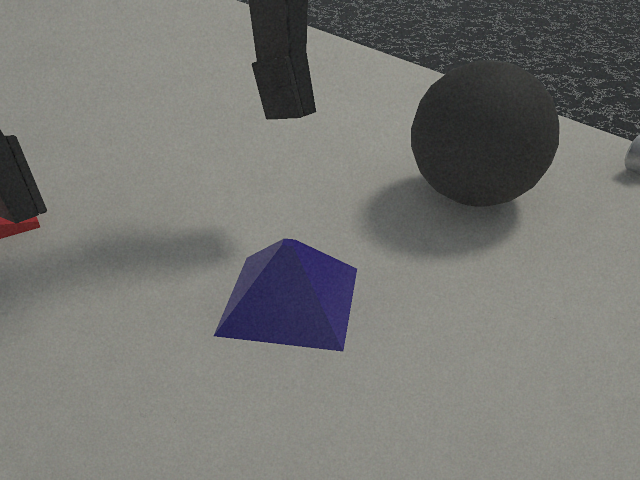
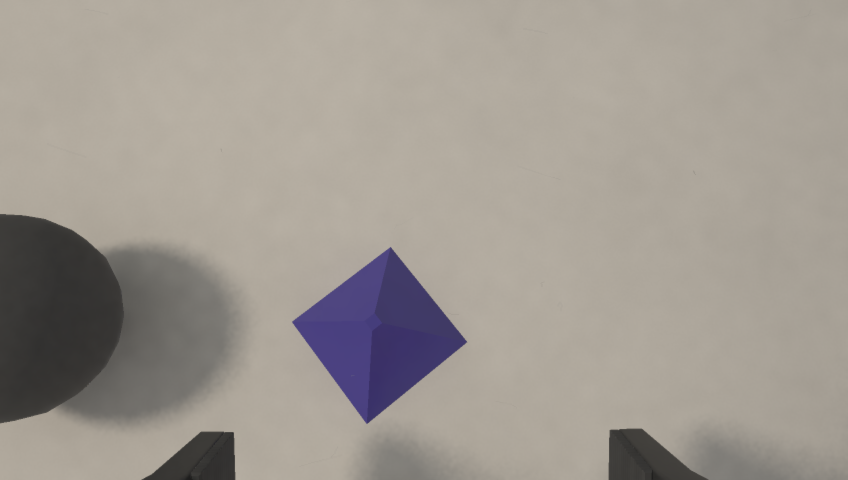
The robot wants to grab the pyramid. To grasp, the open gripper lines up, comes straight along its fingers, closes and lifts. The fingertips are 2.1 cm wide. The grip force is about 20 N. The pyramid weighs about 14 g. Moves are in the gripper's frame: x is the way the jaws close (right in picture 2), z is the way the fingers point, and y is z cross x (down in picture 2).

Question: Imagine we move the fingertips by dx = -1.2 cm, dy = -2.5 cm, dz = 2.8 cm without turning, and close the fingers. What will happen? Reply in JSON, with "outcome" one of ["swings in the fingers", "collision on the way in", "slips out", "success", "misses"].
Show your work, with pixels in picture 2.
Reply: Open fingertips: [221, 343] and [534, 341]
Their height above the table: 2.6 cm
Way in: clear.
Between the pads: nothing. They close 0.3 cm short of it.
Answer: {"outcome": "misses"}
